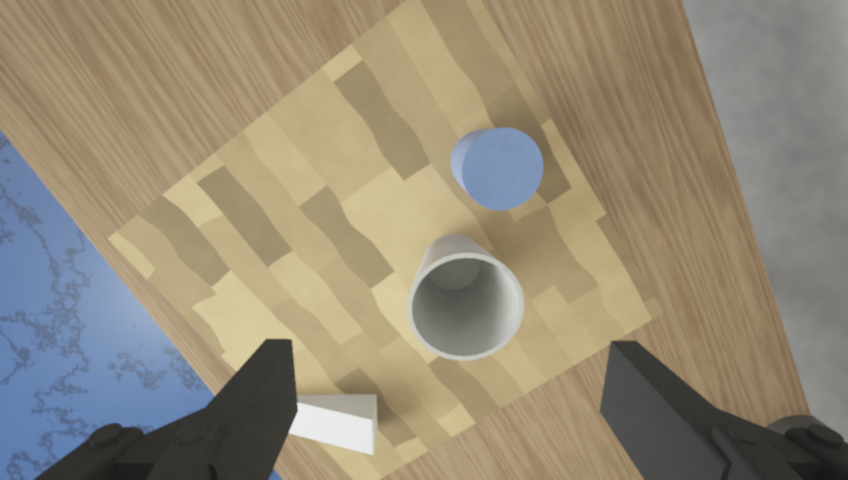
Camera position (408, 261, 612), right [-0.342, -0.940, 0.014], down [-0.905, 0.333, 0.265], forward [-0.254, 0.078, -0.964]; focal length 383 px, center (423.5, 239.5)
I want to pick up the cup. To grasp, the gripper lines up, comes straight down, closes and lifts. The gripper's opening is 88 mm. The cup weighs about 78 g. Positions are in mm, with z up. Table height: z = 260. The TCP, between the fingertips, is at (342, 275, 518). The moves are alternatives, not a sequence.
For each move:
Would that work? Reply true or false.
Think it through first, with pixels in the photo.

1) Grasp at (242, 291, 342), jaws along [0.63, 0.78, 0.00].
Open fingertips: (401, 335) and (504, 366)
Their height above the table: 82 mm
Way in: clear.
The fingers overlap it by 18 mm from their tips.
They only catch its edge, so the first finger pushes it aside.
Answer: false

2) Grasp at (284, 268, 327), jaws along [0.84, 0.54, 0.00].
Open fingertips: (418, 256) and (504, 317)
Their height above the table: 67 mm
Way in: clear.
The fingers overlap it by 34 mm from their tips.
Width at the pads: 82 mm
Once gripped, the pads press on it head-on.
Weight: about 78 g
Center of mass: (458, 281), 3 mm horizontally from the middle of where it's gripped
The pads can hold that.
Answer: true
